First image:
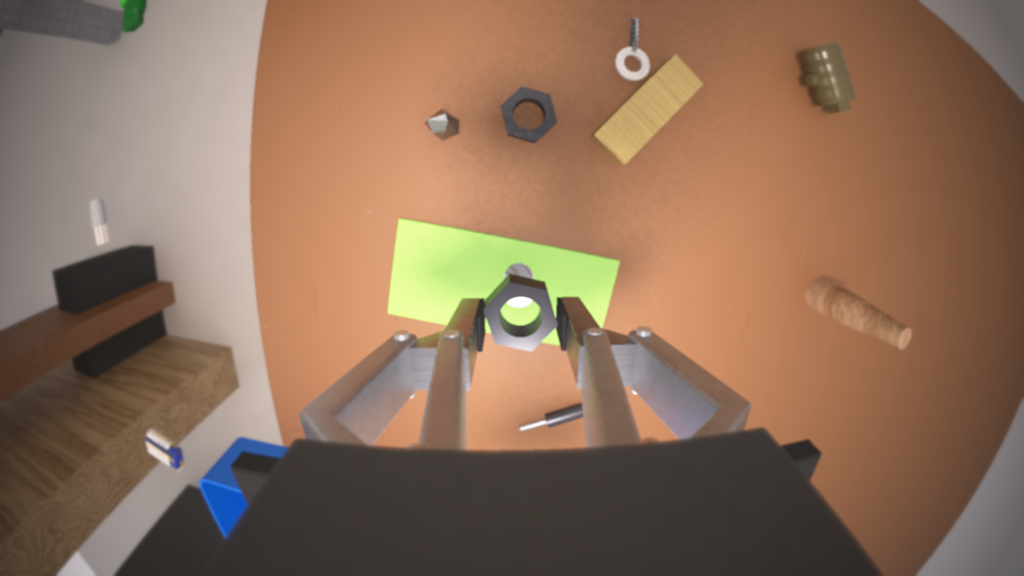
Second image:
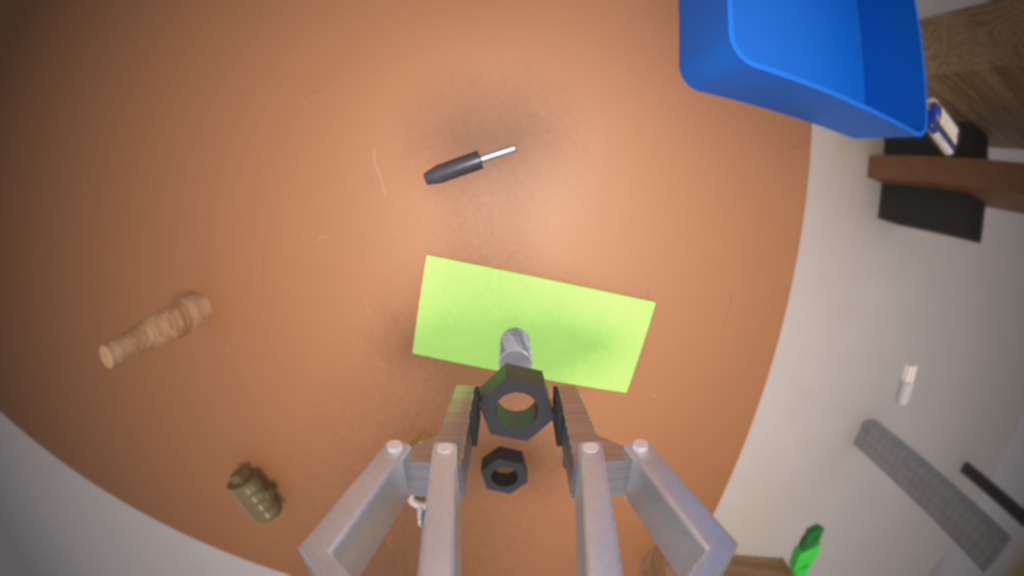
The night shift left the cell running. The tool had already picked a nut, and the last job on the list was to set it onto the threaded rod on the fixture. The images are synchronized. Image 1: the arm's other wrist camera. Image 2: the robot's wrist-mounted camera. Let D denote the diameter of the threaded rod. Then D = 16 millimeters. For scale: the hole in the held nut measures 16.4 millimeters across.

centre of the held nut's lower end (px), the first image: (520, 306)
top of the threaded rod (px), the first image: (519, 292)
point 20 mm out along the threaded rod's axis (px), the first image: (520, 305)
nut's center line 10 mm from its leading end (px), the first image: (520, 314)
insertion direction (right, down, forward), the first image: [0.00, -0.28, 0.96]
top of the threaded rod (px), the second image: (515, 364)
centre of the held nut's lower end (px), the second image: (516, 393)
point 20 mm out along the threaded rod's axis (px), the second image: (515, 385)
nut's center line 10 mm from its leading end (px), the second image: (516, 406)
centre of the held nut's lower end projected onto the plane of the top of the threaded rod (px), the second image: (515, 367)
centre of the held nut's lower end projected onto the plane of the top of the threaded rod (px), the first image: (519, 289)
